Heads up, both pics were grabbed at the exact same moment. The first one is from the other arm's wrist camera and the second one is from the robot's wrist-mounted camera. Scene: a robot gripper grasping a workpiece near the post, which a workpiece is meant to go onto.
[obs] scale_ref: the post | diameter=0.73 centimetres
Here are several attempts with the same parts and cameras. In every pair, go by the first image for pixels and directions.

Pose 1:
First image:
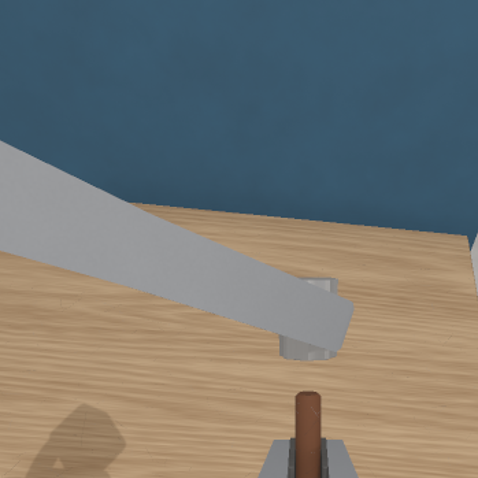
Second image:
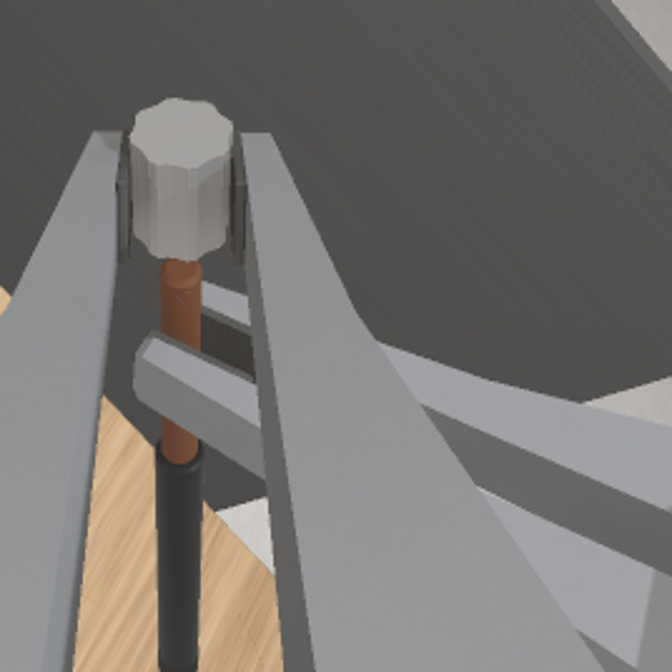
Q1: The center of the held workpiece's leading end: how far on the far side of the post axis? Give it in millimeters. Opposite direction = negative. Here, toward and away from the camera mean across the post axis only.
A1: 0.0
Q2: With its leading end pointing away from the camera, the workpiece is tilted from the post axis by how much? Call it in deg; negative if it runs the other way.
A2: 0
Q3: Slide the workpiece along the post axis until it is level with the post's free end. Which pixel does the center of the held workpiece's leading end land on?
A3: [308, 393]
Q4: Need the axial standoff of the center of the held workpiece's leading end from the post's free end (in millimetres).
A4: 10.6 mm

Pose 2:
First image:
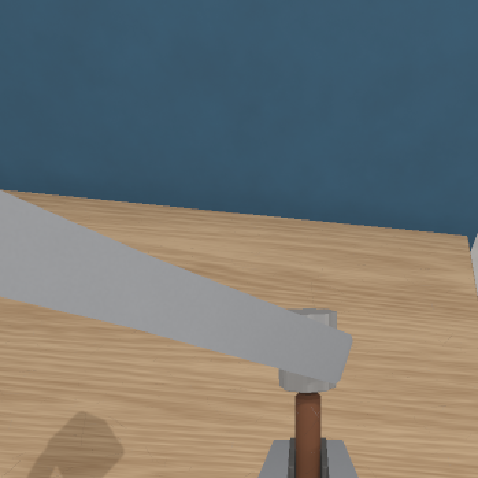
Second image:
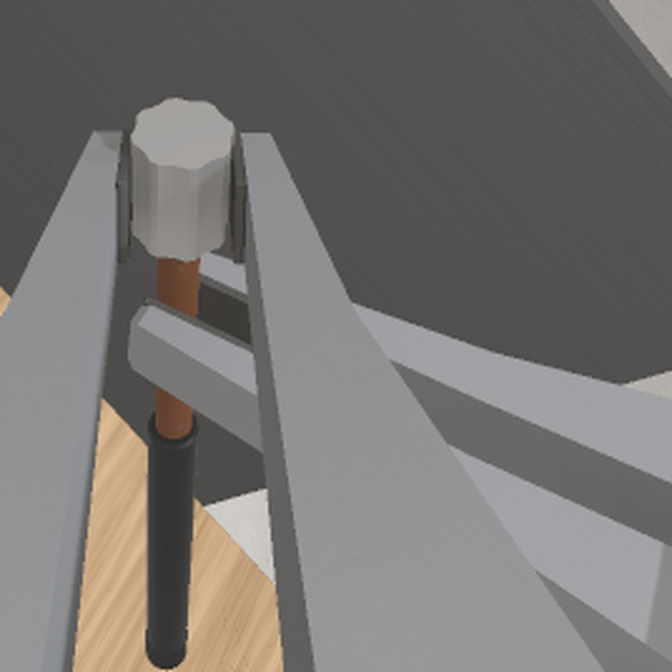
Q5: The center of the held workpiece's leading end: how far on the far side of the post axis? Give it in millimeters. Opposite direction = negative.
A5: -0.1
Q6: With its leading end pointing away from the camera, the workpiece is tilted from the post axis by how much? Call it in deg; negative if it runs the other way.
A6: 0
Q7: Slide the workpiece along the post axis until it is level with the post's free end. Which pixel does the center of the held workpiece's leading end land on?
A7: [307, 393]
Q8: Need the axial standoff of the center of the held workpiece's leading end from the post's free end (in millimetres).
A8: 1.9 mm
